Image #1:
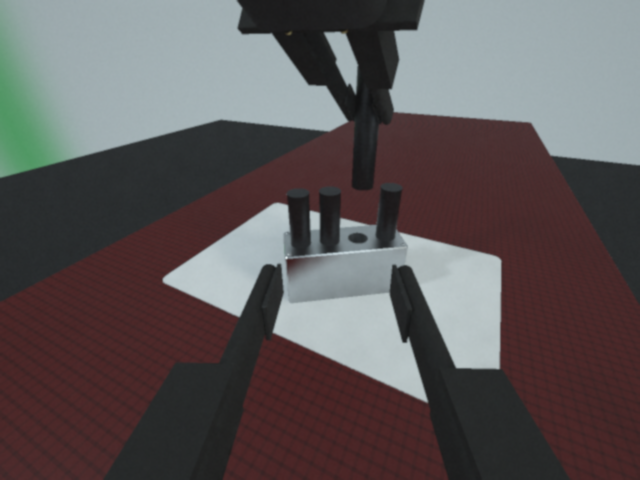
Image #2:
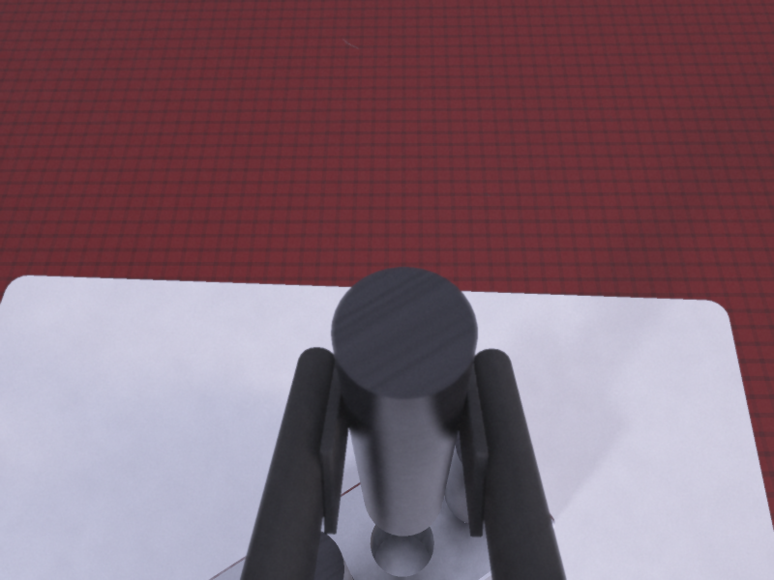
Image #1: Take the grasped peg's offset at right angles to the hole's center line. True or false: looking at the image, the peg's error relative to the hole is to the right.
True
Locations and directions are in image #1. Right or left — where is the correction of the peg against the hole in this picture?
Left
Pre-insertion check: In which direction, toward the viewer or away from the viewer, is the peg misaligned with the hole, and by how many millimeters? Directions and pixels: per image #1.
Away from the viewer, 2.2 mm
